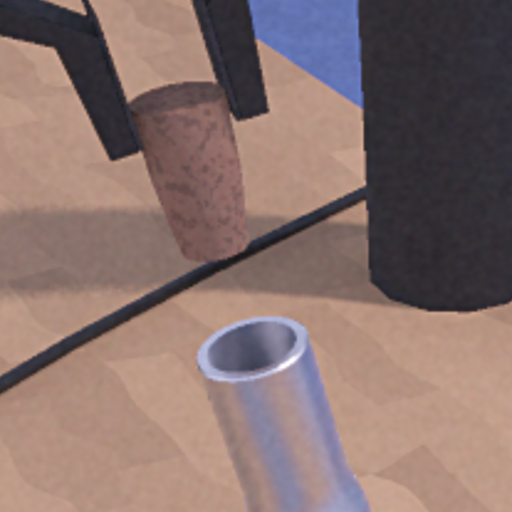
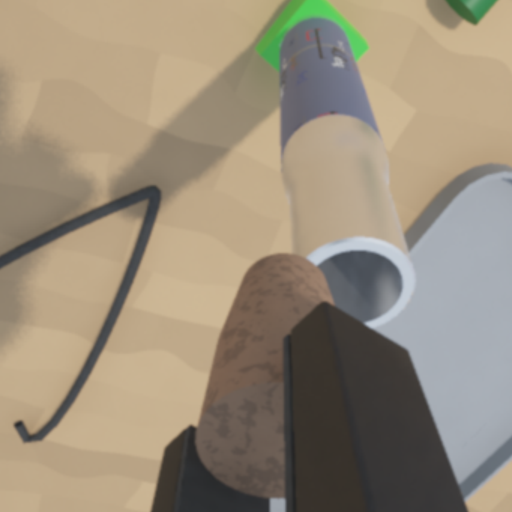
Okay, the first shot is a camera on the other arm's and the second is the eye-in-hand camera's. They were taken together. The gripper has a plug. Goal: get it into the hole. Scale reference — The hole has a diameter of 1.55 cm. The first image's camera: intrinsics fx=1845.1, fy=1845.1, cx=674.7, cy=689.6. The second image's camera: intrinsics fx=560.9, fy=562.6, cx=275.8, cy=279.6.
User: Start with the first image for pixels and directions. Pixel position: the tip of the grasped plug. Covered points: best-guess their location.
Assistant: (215, 247)

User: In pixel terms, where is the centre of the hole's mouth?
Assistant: (251, 346)

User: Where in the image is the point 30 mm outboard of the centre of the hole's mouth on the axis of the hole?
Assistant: (197, 186)

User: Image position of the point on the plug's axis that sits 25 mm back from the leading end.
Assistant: (178, 103)

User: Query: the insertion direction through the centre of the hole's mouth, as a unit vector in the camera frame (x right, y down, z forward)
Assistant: [0.13, 0.72, 0.68]

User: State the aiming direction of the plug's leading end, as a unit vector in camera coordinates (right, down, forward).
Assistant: [0.09, 0.80, 0.60]

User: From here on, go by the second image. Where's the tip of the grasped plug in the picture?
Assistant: (284, 290)

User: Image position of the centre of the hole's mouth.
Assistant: (353, 289)

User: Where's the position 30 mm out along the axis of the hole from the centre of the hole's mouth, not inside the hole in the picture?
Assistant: (381, 454)

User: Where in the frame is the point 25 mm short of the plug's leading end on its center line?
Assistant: (280, 437)

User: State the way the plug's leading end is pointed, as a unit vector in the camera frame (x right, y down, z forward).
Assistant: [0.03, -0.54, 0.84]

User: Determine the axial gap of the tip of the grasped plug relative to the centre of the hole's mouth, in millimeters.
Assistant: 11.6 mm

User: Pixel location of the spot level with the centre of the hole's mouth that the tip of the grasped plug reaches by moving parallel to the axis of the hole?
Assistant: (283, 239)

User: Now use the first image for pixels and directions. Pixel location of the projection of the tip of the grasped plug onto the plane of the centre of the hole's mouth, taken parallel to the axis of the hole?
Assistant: (235, 306)

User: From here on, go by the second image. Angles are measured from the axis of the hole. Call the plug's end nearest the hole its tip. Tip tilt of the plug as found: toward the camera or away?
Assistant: As found, the tip is tilted 7° away from the camera.

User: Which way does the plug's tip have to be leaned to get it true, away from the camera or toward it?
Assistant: Toward

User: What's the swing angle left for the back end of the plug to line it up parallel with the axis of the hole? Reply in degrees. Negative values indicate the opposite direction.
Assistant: -1

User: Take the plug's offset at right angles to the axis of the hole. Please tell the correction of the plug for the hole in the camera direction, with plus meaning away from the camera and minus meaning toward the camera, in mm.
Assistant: +10.9 mm

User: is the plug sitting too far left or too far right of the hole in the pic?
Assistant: too far left

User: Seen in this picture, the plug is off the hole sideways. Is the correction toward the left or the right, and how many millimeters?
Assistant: Toward the right, 10.0 mm
